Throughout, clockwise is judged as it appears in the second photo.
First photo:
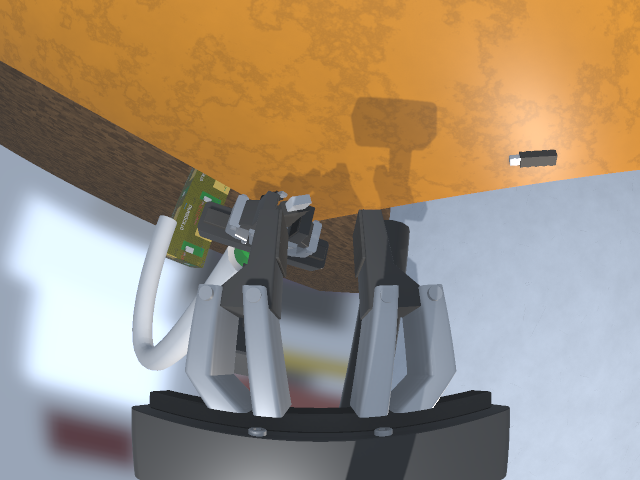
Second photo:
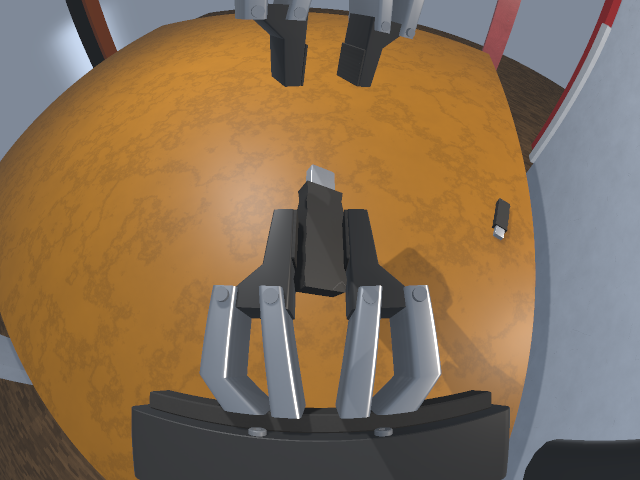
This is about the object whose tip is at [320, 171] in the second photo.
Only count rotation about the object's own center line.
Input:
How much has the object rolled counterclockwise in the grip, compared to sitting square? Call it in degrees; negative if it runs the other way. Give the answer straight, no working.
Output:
-30
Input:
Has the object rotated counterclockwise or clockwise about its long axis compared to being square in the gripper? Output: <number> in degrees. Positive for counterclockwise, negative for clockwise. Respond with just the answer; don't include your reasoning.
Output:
-30
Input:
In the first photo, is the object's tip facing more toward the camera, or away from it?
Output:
Toward
